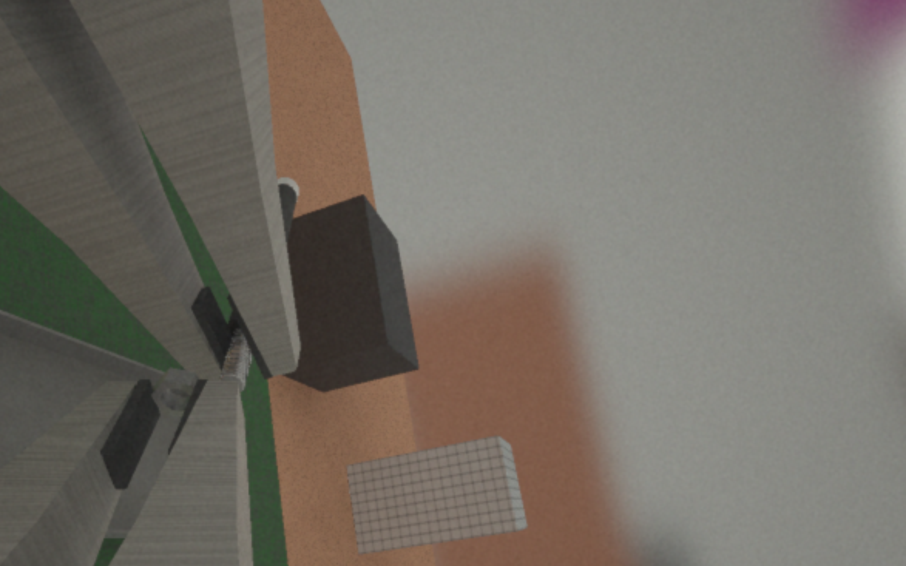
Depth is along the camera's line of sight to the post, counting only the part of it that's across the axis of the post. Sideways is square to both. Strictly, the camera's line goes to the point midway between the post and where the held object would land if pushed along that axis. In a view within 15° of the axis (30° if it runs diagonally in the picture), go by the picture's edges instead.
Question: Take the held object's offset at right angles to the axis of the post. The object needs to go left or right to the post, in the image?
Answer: Right
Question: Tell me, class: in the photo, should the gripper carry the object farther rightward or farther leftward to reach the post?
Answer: It should carry it farther rightward.
